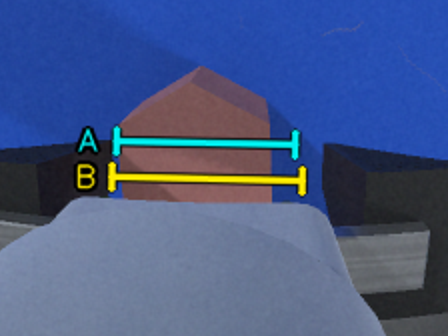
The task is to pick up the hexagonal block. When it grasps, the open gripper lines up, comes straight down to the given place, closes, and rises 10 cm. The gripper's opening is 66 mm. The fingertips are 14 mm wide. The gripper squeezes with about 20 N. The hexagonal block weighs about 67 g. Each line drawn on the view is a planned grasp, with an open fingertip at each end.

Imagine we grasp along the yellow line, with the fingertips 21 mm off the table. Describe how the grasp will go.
It's held firmly, and lifts cleanly.
